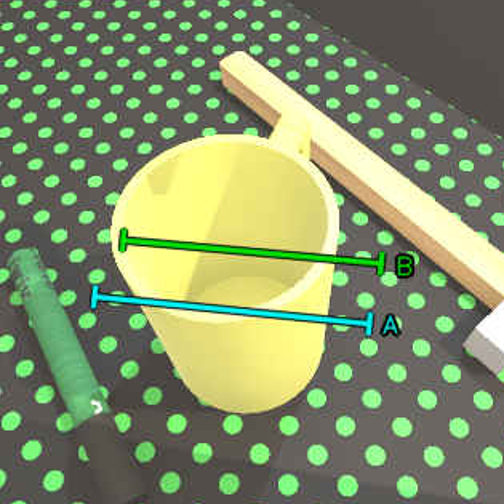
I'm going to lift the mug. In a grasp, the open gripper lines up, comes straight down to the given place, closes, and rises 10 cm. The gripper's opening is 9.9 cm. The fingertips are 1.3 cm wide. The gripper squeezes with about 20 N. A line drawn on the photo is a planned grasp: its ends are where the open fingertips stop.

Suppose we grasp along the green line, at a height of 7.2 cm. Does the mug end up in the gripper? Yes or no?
Yes
